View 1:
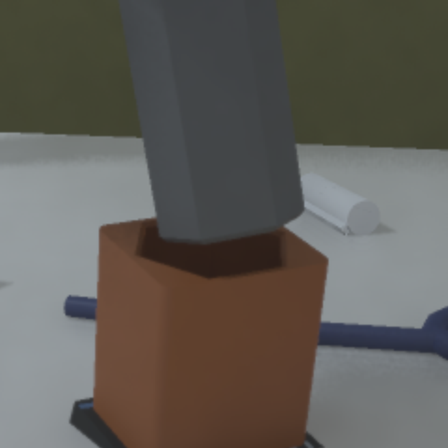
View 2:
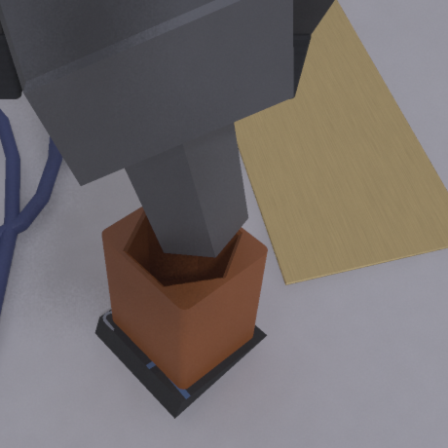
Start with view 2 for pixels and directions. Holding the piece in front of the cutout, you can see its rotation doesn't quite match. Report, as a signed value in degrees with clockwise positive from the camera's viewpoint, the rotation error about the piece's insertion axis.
+23 degrees

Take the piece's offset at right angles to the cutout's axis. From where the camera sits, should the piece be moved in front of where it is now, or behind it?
in front

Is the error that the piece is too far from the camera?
Yes

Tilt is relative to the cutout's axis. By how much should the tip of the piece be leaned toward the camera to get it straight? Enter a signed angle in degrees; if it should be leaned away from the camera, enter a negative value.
17°

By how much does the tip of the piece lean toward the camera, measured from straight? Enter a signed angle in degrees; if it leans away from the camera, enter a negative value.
-17°

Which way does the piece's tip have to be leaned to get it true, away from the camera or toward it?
Toward

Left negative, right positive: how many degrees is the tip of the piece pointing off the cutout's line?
9°

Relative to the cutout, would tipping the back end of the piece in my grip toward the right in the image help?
Yes

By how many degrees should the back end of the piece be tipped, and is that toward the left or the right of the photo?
9°, toward the right.

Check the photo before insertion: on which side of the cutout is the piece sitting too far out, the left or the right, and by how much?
The right, 4.1 mm

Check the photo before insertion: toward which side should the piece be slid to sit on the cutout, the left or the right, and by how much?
The left, 4.1 mm
